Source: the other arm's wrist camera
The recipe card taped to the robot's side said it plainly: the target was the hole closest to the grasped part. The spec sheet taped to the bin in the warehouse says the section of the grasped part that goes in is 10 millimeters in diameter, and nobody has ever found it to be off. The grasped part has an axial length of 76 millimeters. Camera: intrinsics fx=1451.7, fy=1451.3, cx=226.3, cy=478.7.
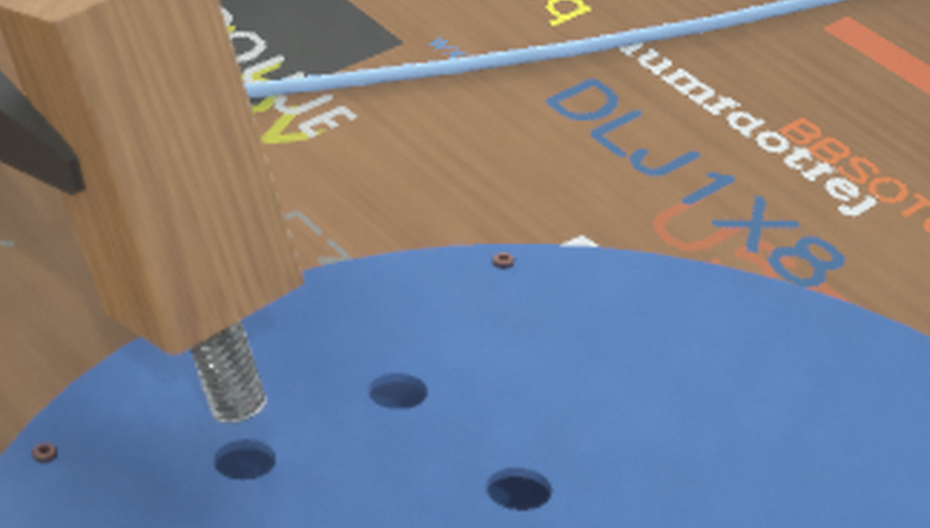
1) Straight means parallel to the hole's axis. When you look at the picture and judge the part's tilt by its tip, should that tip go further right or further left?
The tip should go further left.
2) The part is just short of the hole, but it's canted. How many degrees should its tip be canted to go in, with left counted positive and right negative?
+13°
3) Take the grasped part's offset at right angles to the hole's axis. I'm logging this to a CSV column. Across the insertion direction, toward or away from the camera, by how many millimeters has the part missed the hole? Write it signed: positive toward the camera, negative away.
-2.8
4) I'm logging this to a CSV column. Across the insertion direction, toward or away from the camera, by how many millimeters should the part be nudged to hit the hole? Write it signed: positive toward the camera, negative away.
2.8
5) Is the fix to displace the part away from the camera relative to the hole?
No
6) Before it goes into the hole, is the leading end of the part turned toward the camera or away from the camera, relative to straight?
toward
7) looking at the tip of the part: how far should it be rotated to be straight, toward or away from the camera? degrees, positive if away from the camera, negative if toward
+6°
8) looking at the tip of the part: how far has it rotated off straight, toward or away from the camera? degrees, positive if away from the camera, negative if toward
-6°
